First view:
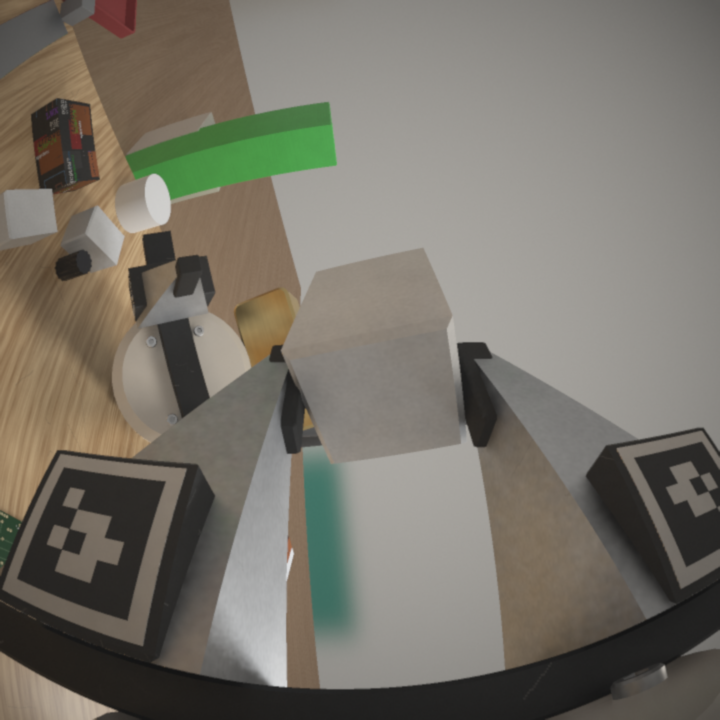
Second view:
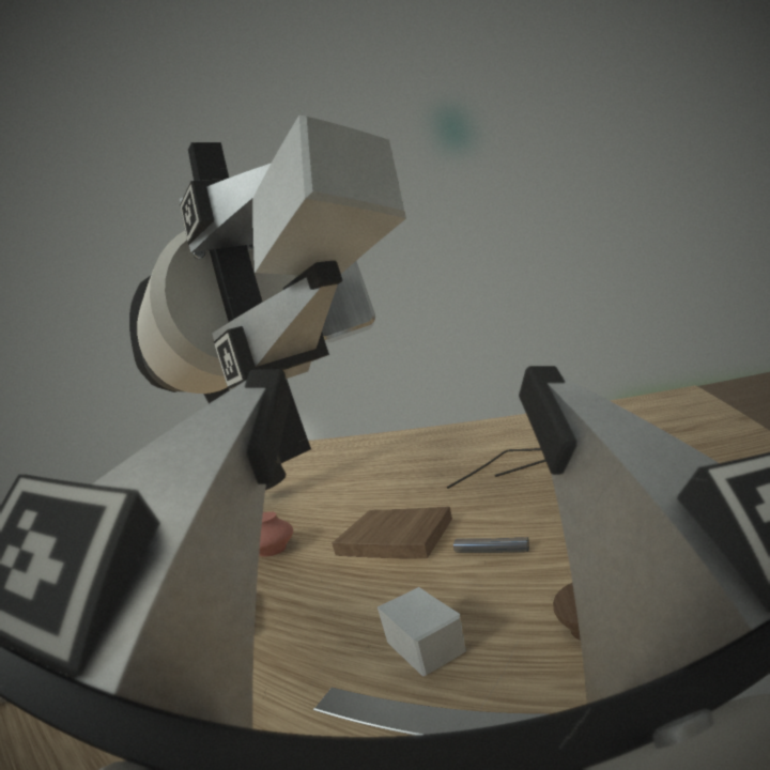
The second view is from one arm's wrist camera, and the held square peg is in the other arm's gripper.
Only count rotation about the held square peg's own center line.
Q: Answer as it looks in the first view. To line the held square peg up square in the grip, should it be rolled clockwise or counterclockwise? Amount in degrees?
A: clockwise, 14 deg
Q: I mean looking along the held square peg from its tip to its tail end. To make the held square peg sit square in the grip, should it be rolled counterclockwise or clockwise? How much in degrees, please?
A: counterclockwise, 14 deg
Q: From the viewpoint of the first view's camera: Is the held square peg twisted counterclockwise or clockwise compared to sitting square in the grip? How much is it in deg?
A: counterclockwise, 14 deg
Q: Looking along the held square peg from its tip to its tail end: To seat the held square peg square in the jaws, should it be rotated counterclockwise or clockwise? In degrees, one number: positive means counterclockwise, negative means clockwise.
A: 14
